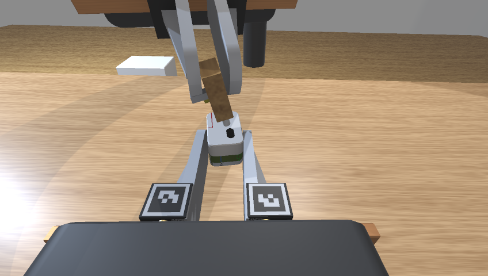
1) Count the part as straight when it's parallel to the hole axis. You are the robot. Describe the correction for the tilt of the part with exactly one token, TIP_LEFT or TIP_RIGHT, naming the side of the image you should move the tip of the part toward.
TIP_LEFT
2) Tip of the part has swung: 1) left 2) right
2
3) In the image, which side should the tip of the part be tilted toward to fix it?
Left
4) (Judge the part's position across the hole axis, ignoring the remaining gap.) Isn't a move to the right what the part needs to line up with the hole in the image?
Yes
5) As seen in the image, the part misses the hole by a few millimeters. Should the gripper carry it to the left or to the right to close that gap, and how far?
To the right, 2.0 mm
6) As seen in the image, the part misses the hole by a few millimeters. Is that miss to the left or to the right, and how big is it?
To the left, 2.0 mm
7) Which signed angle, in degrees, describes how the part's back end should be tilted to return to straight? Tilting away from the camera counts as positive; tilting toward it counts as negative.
-3.5°
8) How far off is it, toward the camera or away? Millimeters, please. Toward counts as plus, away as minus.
+10.3 mm
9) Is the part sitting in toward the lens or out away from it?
in
